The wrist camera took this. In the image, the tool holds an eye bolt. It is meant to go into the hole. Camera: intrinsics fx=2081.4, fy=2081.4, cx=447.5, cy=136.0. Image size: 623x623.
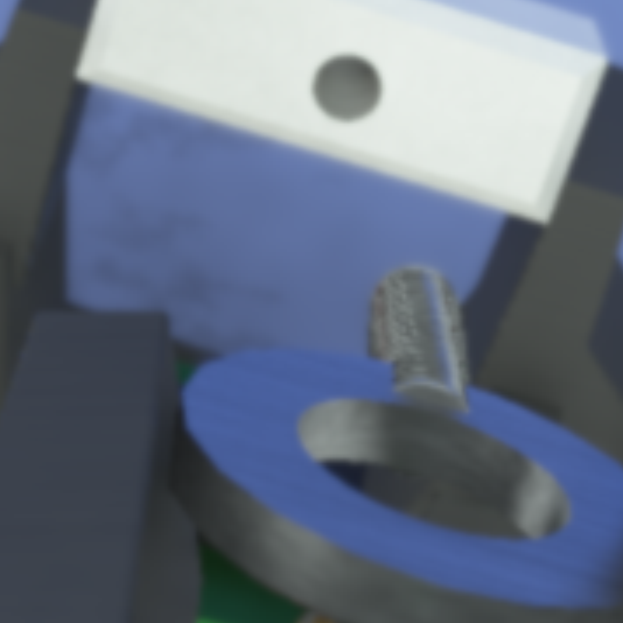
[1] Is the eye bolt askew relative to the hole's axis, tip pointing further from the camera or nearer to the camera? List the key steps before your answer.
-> If it were straight, the eye bolt would be seen about 22° from end-on
It's seen about 19° from end-on
Its rear end leans 22 - 19 = 3° nearer to the camera, so its tip points further from the camera
Final answer: further
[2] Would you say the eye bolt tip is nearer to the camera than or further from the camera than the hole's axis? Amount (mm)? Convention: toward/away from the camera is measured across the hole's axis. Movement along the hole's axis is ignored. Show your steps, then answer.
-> Tip at (413, 306), hole at (347, 88)
Gap along the axis ≈ 49.3 mm
Pushed straight in, it lands at (411, 96)
Its miss has a component of 5.9 px further from the camera
Scale that way ≈ 11.0 px/mm
Offset = 5.9 / 11.0 = 0.5 mm
Final answer: further, 0.5 mm
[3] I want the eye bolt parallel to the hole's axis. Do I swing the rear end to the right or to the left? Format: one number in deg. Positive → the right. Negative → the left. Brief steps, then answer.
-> Tip at (413, 306)
30 mm back along its center line: (424, 499)
If it were straight, that would be at (416, 525)
The difference has a component of 6.9 px to the right
At about 19.58 px/mm, that's 6.9 / 19.58 = 0.4 mm
Its rear end leans asin(0.4 / 30) = 1° that way, so its tip points to the left
Final answer: -1
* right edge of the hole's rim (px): (382, 89)
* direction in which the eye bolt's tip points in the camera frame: [-0.03, -0.25, 0.97]
